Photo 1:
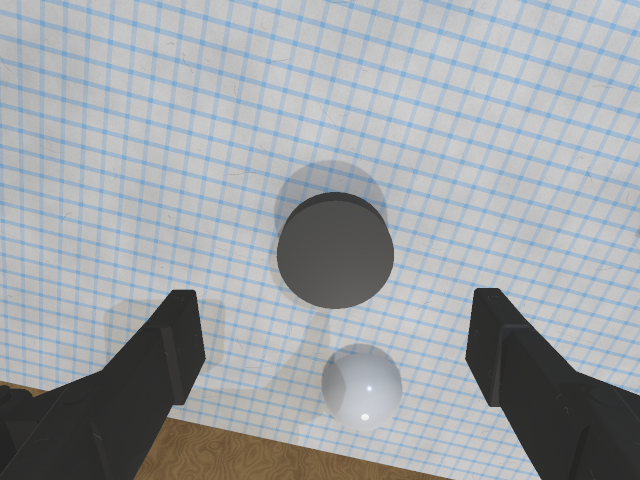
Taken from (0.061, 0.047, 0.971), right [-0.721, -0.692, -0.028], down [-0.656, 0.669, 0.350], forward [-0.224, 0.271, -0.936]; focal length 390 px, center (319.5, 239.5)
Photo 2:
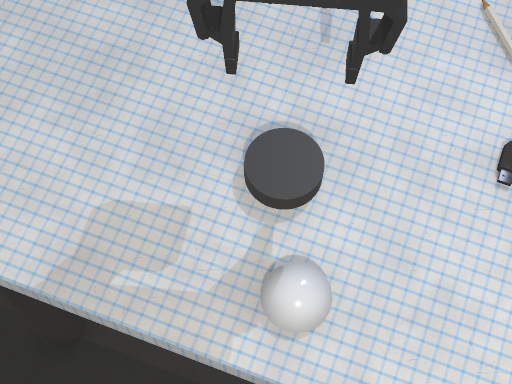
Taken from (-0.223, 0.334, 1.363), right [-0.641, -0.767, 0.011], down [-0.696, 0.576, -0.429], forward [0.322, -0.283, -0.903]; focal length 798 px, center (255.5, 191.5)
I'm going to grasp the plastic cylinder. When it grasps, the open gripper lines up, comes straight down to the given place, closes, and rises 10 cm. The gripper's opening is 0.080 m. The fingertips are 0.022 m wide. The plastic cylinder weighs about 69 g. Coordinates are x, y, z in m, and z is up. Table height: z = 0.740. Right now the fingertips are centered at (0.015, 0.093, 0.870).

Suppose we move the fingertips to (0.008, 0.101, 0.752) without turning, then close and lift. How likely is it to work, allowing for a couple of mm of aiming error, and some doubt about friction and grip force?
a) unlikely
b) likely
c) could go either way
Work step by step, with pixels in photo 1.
Open fingertips: (266, 231) and (401, 229)
Their height above the table: 0.012 m
Way in: clear.
The fingers overlap it by 0.008 m from their tips.
Width at the pads: 0.067 m
Once gripped, the pads press on it about 5° from head-on.
Weight: about 69 g
Center of mass: (335, 251), 0.014 m horizontally from the middle of where it's gripped
The pads can hold that.
Answer: b
